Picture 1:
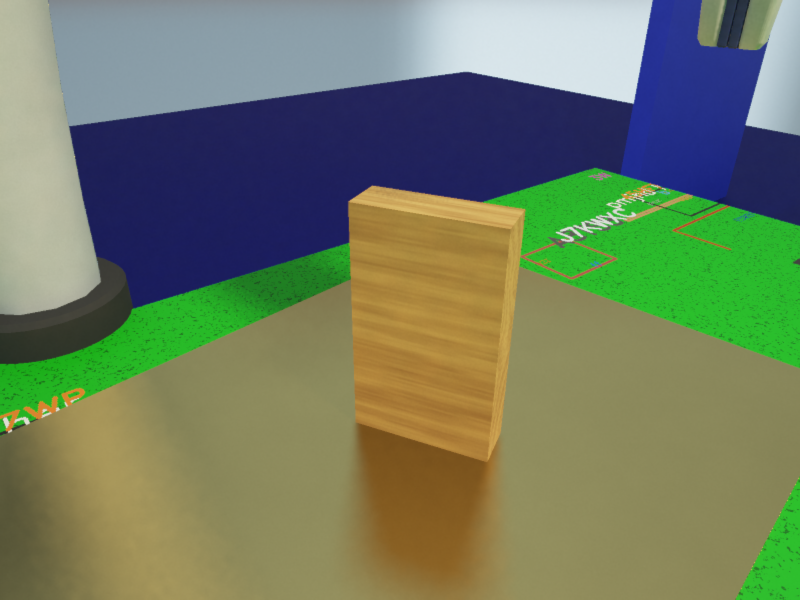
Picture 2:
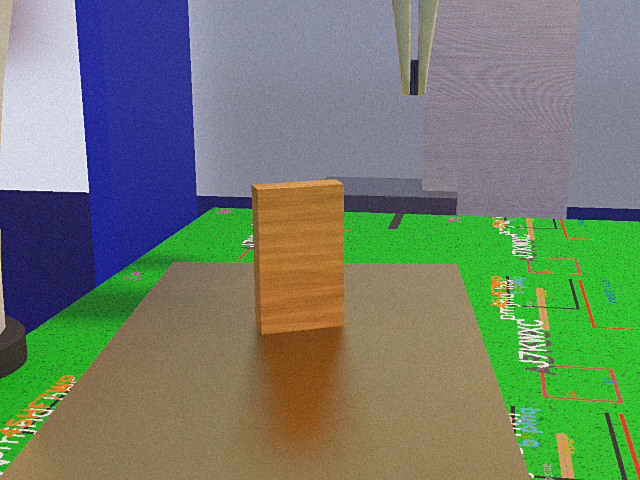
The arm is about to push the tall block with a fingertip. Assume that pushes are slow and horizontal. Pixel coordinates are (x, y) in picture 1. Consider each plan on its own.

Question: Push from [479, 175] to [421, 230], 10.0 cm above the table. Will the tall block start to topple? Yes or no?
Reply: Yes

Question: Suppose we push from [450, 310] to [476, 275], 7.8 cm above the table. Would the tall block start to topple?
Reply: Yes
